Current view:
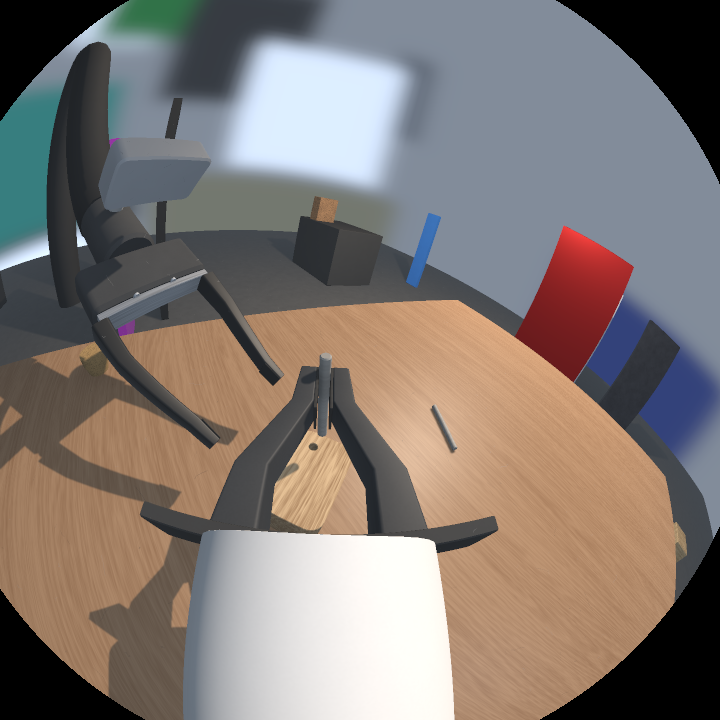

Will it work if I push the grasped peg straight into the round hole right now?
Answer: No. Tilt the grasped peg's tail end 8° right and 4° farther from the camera, pivoting on its tip. Move the grasped peg 3.4 mm left and 2.9 mm farther from the camera. Then guide it straight in.
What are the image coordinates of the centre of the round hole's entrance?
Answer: (313, 446)
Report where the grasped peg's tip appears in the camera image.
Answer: (322, 433)
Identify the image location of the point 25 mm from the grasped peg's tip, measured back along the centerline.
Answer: (323, 407)
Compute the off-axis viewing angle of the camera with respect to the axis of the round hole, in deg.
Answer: 35
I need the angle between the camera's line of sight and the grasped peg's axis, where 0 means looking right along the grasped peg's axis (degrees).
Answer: 36
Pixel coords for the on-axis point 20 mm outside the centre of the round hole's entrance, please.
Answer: (317, 429)
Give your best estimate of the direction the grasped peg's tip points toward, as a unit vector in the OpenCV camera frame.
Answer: [-0.08, 0.80, 0.60]
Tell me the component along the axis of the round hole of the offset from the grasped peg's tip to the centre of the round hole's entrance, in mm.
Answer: 20.5
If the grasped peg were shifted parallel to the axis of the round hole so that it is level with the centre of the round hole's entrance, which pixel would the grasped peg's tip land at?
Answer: (317, 451)
